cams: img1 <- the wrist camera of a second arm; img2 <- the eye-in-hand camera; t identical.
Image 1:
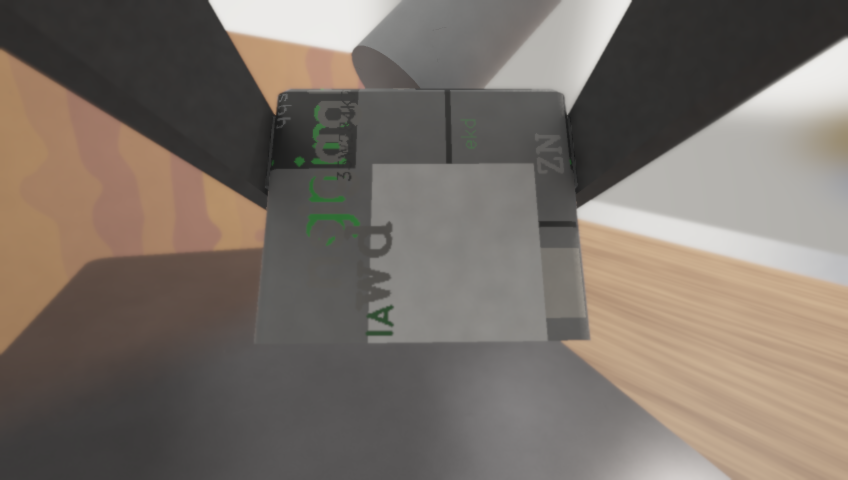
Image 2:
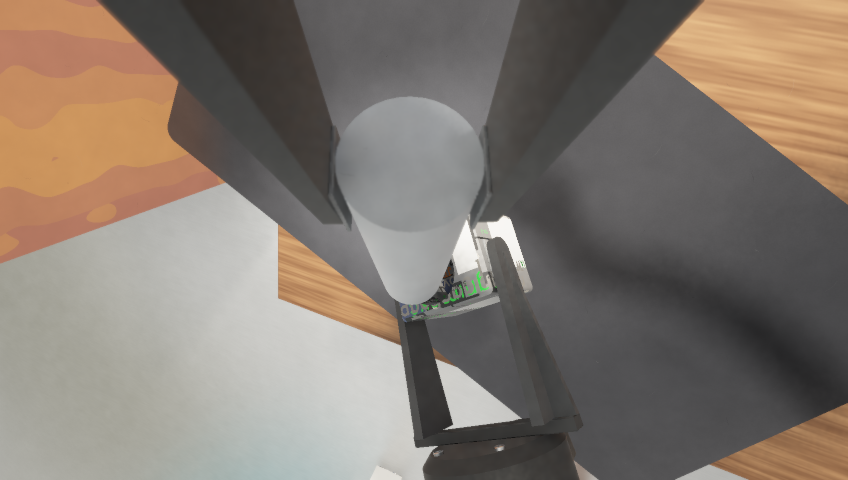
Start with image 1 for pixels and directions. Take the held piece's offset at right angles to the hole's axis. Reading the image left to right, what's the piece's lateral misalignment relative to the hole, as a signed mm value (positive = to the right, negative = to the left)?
-3.3 mm
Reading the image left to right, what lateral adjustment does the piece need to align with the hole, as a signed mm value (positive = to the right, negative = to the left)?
+3.3 mm
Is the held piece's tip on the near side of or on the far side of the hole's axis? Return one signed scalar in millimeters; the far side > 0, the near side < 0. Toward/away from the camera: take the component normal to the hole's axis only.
0.6
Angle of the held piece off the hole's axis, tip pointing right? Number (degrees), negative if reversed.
-40
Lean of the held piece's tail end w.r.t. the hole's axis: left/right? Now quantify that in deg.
40° right
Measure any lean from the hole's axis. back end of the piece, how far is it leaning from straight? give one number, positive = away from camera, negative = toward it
-5°
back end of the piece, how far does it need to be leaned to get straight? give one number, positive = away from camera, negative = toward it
+5°
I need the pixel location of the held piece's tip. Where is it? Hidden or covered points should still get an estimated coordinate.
[396, 97]
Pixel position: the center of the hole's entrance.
[408, 131]
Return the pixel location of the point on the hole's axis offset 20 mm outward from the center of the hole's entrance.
[409, 63]
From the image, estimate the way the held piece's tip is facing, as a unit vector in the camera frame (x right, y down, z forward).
[-0.64, 0.75, -0.17]
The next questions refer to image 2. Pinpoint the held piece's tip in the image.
[412, 275]
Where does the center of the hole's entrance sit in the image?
[428, 274]
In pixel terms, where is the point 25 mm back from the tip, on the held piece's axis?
[411, 265]
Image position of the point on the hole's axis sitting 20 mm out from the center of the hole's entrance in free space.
[404, 273]
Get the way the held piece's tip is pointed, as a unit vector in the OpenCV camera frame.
[-0.04, 0.28, 0.96]
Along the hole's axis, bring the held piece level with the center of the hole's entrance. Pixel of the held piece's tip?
[423, 275]
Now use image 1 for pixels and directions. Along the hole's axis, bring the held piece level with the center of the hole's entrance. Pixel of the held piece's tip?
[395, 132]
